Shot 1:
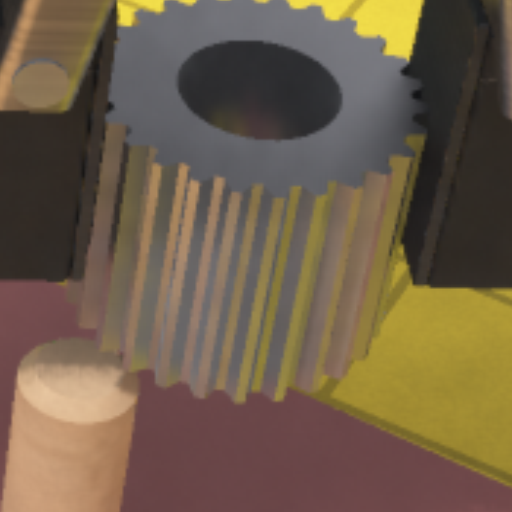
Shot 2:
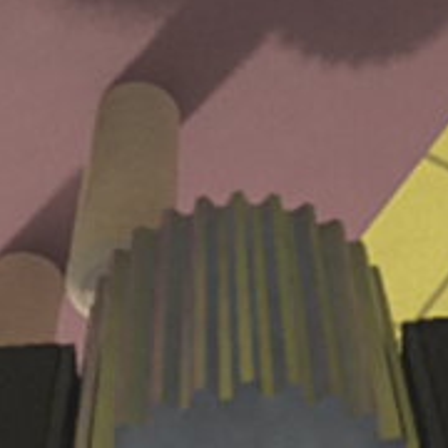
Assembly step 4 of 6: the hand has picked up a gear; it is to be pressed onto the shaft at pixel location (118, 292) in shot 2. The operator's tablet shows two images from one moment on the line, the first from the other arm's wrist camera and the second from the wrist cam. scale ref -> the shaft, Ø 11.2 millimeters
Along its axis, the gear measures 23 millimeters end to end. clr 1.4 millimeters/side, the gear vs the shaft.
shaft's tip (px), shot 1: (79, 368)
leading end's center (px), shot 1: (222, 291)
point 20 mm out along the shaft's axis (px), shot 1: (103, 200)
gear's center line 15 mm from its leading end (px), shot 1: (245, 163)
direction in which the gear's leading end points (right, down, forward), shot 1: [-0.06, 0.77, 0.64]
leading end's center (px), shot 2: (239, 317)
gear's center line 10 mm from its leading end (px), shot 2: (243, 397)
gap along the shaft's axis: 7.6 mm
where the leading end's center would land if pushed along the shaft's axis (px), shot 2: (237, 265)
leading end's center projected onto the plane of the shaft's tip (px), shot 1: (211, 352)
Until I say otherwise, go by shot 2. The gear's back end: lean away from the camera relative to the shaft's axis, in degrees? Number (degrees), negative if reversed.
0
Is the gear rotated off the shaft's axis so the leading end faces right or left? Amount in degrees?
0 degrees
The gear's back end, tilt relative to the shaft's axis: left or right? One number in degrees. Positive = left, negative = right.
0
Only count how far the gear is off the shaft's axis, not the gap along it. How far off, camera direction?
3.5 mm too close to the camera.
